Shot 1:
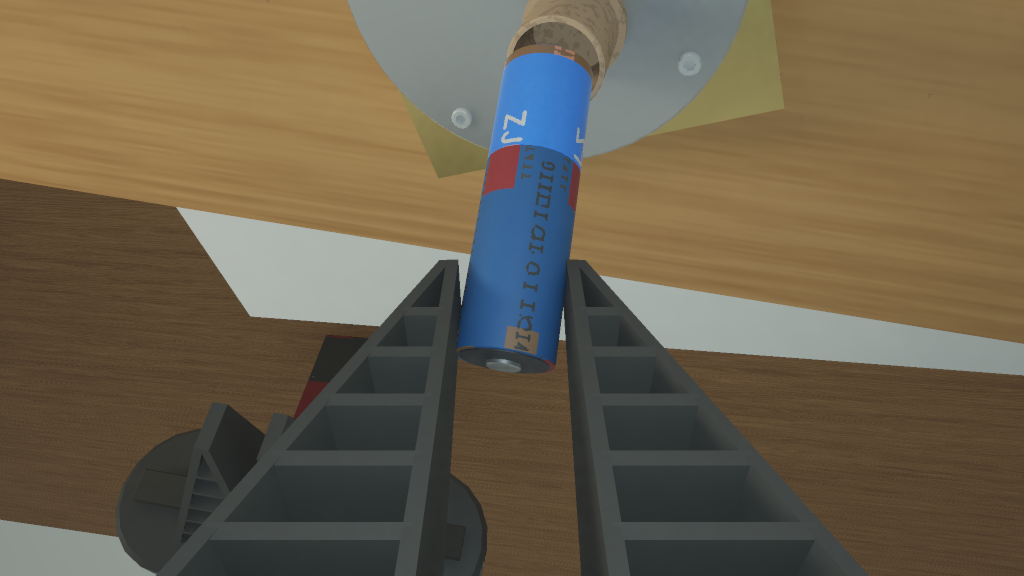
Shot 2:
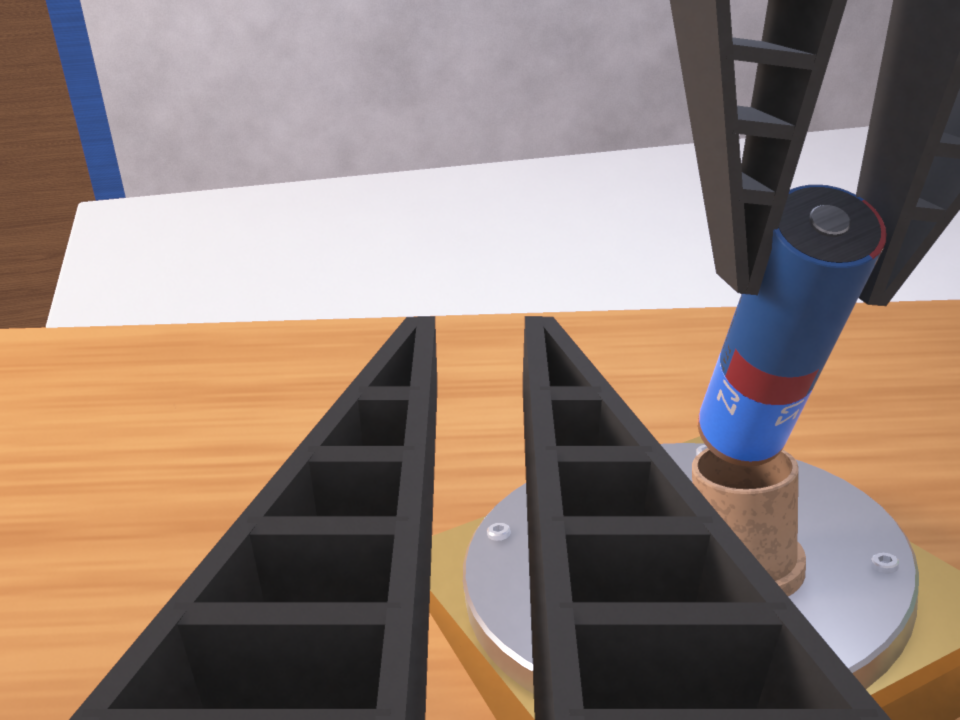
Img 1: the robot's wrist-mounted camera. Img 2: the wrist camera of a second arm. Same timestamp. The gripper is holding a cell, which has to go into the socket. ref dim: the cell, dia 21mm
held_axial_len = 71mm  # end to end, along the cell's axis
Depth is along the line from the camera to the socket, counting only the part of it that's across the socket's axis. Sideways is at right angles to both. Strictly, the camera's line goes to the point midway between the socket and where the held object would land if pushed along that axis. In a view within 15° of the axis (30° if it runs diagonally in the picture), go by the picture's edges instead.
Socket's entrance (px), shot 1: (554, 67)
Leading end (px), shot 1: (548, 72)
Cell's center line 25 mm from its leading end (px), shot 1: (534, 166)
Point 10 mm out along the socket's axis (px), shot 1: (546, 83)
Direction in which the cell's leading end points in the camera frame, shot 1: [0.15, -0.94, 0.31]
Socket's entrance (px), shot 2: (744, 465)
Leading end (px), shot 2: (741, 428)
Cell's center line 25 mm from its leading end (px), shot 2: (767, 367)
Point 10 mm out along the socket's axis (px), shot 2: (744, 428)
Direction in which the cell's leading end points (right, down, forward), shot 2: [-0.02, 0.59, 0.81]
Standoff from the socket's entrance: 8.6 mm
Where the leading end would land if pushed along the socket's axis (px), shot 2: (741, 460)
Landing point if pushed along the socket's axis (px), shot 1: (555, 58)
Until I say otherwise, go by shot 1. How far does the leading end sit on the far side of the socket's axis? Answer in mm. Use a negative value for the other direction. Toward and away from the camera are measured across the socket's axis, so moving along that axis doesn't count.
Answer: -2.1
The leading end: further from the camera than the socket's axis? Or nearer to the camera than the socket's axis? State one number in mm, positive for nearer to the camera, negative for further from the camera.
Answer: 2.1
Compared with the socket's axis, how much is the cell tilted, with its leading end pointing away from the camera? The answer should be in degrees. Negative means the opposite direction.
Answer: -27
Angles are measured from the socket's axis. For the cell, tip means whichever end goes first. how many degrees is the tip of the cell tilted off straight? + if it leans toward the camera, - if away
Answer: +27°
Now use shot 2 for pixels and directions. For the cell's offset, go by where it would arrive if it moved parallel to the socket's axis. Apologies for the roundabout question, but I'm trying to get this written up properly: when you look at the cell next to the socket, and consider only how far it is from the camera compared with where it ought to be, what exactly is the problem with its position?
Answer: It's too far from the camera
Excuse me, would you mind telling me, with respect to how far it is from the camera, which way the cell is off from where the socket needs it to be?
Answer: Too far from the camera
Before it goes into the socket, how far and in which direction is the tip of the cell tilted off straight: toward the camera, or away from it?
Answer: 28° away from the camera
